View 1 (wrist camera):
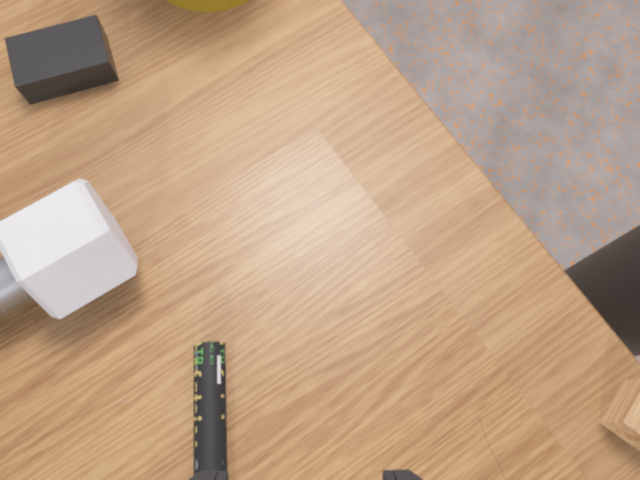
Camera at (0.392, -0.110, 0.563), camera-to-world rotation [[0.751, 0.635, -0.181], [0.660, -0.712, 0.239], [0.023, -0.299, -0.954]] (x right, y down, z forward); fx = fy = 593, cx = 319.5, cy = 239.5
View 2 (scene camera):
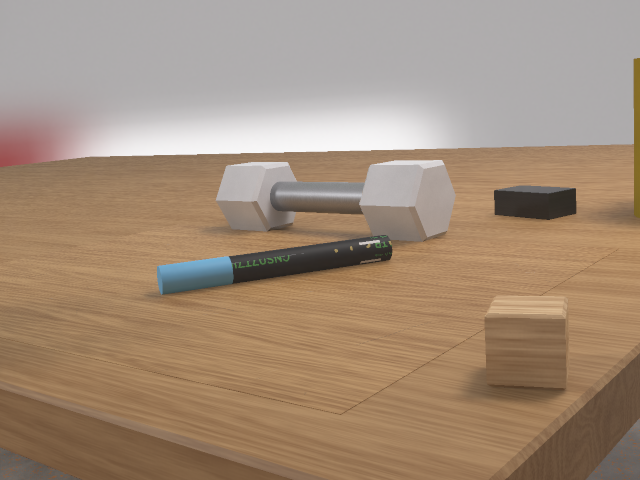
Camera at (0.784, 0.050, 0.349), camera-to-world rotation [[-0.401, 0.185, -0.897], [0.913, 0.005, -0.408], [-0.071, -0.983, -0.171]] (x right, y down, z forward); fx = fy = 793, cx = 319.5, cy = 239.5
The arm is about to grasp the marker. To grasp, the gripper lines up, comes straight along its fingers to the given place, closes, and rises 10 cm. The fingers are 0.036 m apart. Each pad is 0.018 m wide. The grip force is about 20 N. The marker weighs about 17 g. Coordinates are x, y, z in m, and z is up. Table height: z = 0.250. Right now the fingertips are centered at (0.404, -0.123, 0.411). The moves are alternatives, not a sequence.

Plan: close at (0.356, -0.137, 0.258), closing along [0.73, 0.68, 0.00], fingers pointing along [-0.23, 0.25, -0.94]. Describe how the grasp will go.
It's held firmly, and lifts cleanly.

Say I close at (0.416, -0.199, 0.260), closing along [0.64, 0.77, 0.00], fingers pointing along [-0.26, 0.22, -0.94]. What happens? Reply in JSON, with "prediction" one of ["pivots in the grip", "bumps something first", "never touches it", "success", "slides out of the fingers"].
{"prediction": "success"}

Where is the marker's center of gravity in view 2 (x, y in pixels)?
(278, 263)

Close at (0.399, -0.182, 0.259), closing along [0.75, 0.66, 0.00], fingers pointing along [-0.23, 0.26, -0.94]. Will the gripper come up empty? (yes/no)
no

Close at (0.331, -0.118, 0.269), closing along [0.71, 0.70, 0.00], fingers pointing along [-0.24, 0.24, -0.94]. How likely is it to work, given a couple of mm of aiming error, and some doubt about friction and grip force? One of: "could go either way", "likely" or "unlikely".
unlikely

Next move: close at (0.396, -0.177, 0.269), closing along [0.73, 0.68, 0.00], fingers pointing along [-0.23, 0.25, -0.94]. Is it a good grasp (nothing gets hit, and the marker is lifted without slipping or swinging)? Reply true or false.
false

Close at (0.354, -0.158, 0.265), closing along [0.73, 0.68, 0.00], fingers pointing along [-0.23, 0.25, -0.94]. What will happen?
A finger hits the marker on the way in.

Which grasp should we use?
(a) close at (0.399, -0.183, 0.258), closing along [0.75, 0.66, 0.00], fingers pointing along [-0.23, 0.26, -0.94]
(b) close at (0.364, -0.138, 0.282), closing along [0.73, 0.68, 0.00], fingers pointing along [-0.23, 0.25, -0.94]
(a)

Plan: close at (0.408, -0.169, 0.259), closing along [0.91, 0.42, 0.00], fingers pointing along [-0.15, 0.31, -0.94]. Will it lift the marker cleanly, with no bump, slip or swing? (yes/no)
no

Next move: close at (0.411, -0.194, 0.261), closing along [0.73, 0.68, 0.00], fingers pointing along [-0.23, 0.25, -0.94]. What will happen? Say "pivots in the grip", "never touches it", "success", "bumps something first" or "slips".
success

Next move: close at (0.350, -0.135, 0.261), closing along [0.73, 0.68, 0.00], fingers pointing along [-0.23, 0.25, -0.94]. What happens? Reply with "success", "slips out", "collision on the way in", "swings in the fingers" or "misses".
success
